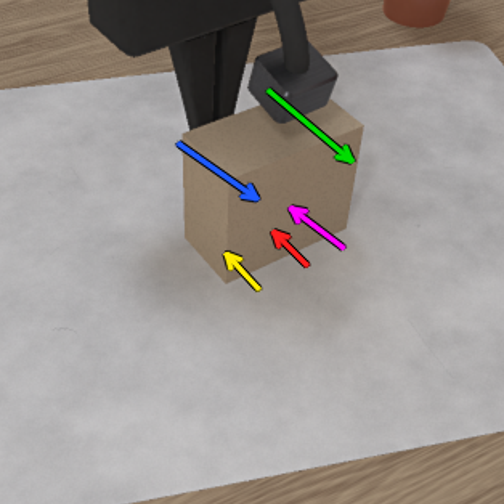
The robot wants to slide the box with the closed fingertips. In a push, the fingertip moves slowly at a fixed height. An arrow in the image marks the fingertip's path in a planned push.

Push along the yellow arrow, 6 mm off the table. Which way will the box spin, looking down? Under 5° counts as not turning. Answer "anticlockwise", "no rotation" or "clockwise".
clockwise
